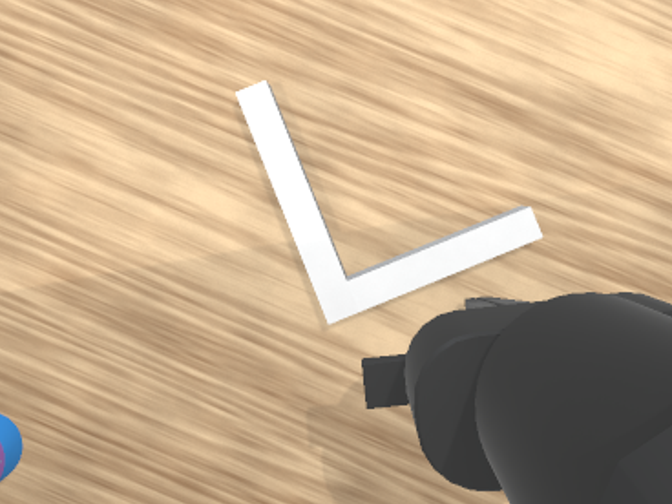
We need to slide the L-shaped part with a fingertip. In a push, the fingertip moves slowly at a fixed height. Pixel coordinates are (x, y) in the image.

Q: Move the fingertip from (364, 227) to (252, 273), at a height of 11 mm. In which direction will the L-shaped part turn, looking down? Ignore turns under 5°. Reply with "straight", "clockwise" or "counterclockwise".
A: straight
